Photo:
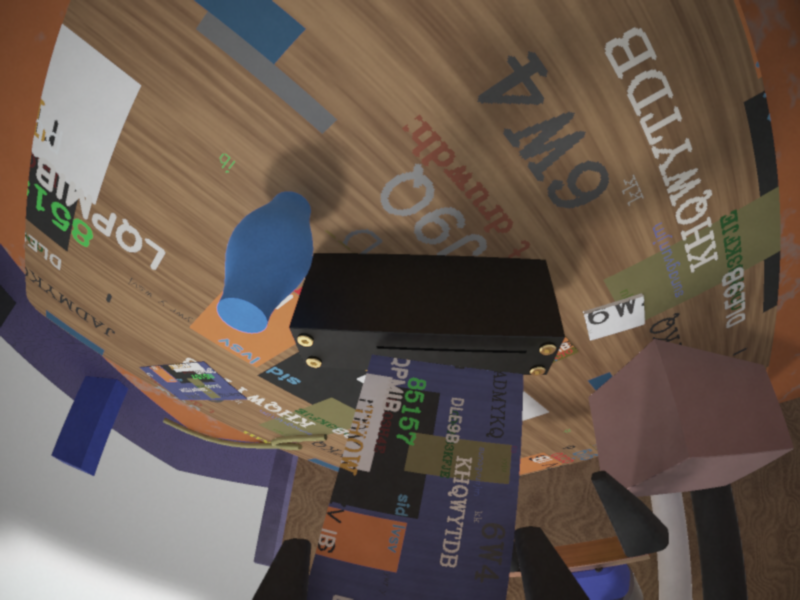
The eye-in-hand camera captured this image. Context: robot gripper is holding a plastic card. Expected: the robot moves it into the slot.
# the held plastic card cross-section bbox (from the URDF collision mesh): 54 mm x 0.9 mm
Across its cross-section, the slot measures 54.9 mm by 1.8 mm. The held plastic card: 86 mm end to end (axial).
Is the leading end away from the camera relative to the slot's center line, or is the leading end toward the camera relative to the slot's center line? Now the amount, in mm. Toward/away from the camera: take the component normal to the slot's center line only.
Toward, 0.3 mm
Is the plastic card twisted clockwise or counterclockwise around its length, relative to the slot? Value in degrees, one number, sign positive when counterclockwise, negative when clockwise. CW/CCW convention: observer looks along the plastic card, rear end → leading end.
0
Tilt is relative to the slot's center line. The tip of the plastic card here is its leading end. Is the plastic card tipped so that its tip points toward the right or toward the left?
Its tip points toward the right.
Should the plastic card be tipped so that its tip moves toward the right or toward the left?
Its tip should move toward the left.
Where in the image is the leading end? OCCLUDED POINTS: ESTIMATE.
(447, 365)
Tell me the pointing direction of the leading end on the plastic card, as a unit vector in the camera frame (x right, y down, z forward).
[0.19, -0.73, 0.65]
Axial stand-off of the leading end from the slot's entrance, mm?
6.6 mm
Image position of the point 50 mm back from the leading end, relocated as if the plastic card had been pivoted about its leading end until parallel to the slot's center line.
(443, 509)
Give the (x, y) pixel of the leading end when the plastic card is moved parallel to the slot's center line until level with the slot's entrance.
(447, 349)
